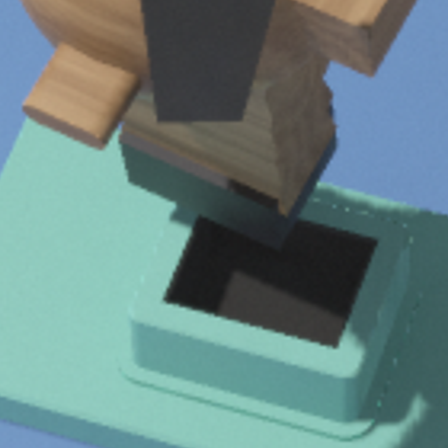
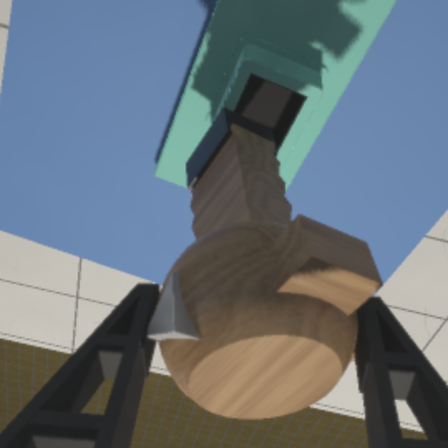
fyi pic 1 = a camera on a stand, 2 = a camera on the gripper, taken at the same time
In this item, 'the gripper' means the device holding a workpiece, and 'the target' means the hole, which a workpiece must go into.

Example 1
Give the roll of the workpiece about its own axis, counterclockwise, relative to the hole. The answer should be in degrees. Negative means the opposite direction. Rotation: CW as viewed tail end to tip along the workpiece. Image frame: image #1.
-10

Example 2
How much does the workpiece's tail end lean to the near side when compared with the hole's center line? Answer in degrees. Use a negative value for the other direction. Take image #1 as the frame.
10

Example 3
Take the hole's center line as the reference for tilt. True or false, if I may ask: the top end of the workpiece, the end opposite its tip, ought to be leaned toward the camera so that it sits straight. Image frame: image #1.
False

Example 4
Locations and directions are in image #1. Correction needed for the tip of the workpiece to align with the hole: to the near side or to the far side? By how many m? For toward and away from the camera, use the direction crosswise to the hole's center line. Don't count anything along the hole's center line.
Near side, 0.0099 m

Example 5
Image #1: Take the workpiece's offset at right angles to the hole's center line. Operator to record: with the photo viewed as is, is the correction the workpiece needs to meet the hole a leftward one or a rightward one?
Rightward

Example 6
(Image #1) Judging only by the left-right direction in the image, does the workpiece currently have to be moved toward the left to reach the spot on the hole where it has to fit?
No

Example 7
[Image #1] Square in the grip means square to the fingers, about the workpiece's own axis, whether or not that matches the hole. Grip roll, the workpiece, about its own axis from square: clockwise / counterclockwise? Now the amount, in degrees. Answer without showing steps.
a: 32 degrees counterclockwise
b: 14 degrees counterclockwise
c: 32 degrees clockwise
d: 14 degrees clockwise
c

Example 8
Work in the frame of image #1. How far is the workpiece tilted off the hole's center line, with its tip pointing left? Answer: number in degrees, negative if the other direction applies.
-4
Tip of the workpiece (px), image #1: (234, 168)
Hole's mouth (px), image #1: (270, 270)
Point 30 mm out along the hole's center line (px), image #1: (269, 132)
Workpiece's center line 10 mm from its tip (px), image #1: (227, 134)
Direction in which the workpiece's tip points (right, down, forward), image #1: [0.08, 0.37, 0.93]
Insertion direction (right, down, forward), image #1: [0.02, 0.53, 0.85]
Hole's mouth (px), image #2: (262, 118)
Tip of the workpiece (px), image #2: (227, 144)
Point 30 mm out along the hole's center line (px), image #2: (258, 172)
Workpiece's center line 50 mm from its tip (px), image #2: (247, 267)
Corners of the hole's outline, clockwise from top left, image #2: (251, 75), (305, 97), (272, 158), (223, 138)
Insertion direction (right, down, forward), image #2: [0.10, -0.63, 0.77]
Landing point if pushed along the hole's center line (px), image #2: (229, 129)
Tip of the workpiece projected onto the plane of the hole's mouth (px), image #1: (234, 209)
